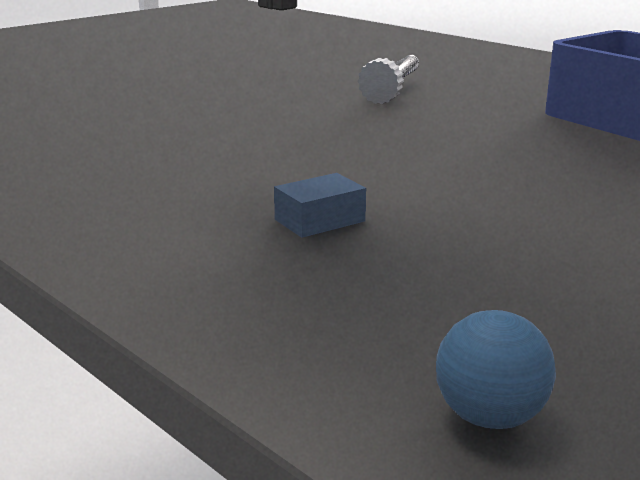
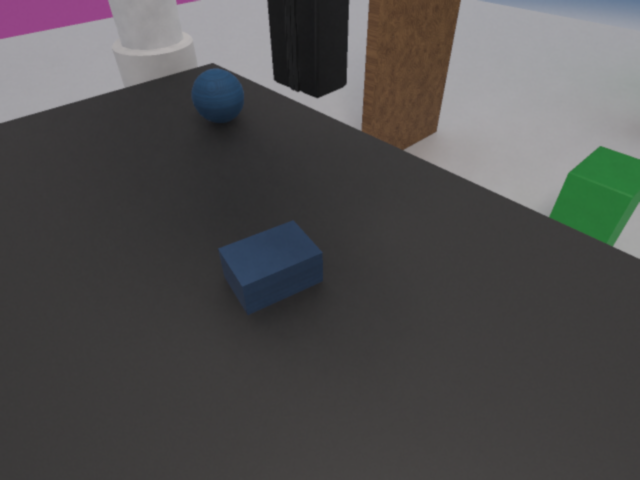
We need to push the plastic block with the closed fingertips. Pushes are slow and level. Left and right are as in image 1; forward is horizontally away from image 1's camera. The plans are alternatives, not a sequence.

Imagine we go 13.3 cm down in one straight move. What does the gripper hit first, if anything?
The table

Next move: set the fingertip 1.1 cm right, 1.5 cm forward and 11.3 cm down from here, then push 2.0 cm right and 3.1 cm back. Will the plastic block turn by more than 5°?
Yes.

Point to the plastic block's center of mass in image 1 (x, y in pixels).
[319, 203]

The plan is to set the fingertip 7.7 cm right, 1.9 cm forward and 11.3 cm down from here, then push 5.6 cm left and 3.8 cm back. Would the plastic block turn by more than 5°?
Yes

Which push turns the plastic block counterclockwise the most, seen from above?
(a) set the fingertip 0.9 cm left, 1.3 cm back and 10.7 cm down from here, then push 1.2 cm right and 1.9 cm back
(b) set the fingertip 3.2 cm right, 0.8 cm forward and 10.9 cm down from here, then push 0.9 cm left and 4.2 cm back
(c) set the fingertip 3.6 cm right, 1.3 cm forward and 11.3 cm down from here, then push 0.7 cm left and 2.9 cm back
(a)

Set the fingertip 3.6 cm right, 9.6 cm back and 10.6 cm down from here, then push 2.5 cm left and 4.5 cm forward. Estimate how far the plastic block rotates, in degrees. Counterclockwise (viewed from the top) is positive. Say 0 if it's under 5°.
-30

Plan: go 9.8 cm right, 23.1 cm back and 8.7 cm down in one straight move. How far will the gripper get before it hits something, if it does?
About 23.6 cm
